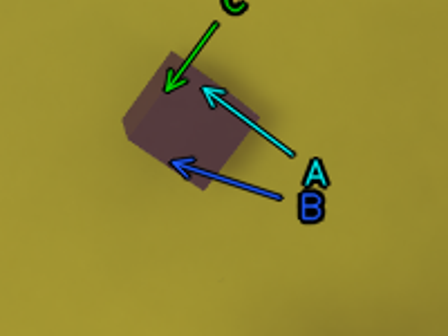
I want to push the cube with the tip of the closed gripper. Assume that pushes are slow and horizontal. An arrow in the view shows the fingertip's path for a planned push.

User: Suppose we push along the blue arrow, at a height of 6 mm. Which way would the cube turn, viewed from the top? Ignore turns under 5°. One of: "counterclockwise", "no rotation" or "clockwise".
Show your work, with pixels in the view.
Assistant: The push goes from [279, 197] to [173, 162].
In the view, it goes mostly left.
The center of mass is at [187, 117]. Projected to the push's height, it's at [183, 112].
The push's line passes below the center of mass.
Pushing left, below the center of mass, turns it clockwise.
Answer: clockwise
